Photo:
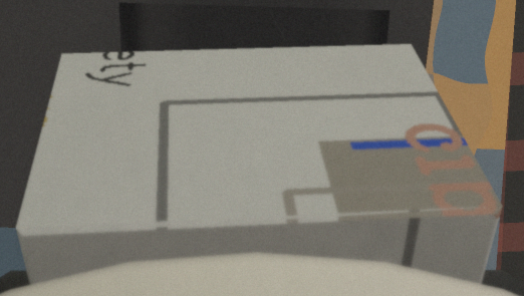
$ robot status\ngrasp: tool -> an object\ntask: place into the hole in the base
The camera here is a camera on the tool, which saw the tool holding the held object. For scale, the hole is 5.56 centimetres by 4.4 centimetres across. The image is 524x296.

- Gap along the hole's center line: 33.7 mm
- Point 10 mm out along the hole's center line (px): (251, 124)
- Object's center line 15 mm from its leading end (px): (246, 213)
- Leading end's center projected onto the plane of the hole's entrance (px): (245, 111)
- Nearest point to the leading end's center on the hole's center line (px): (248, 162)
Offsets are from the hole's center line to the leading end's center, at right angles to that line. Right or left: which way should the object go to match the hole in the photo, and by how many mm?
Right, 1.4 mm
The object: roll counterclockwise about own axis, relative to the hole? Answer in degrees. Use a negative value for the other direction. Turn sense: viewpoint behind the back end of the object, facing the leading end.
1
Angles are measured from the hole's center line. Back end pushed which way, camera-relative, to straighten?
Toward the camera.
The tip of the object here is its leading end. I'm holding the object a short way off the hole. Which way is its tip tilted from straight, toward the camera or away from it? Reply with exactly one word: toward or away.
toward
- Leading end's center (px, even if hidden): (240, 161)
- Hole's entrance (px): (252, 111)
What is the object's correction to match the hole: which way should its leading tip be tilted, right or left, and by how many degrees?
Right, 7 degrees
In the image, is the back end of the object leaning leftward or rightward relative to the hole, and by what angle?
Rightward, 7°
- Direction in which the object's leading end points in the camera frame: [-0.09, -0.64, 0.77]
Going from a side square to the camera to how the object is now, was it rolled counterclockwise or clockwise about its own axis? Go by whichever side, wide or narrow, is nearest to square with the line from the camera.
Clockwise
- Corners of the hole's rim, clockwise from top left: (118, 2), (390, 10), (371, 208), (129, 201)
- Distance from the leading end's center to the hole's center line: 1.4 mm
